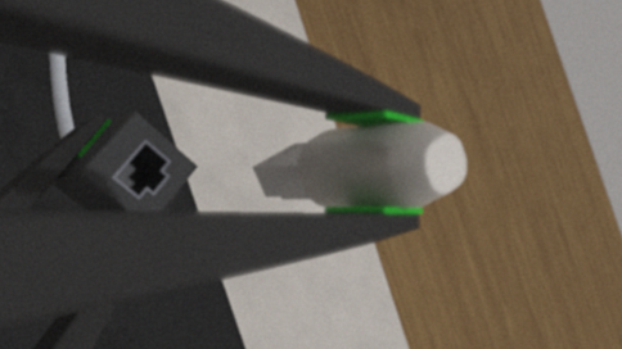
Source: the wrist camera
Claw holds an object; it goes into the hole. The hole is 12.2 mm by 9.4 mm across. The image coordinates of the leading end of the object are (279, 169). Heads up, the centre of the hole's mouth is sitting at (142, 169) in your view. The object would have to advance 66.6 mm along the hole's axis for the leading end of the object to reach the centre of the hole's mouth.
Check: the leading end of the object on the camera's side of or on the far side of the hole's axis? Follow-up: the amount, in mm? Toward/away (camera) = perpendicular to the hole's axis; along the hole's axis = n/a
camera's side, 2.0 mm
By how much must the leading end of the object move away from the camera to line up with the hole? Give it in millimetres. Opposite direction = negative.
2.0
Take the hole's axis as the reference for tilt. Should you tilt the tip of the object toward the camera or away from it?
away
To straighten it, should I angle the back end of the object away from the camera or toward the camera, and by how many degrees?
Toward the camera, 5 degrees
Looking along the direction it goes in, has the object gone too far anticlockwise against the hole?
No
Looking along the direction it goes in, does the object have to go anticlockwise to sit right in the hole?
Yes
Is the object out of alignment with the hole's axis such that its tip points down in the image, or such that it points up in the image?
up
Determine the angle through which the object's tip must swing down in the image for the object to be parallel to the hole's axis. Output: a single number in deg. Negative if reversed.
5
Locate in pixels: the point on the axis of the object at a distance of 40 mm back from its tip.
(425, 164)
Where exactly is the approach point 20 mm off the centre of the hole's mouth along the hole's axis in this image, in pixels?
(176, 161)
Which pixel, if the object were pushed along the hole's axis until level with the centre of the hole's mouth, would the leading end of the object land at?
(141, 194)
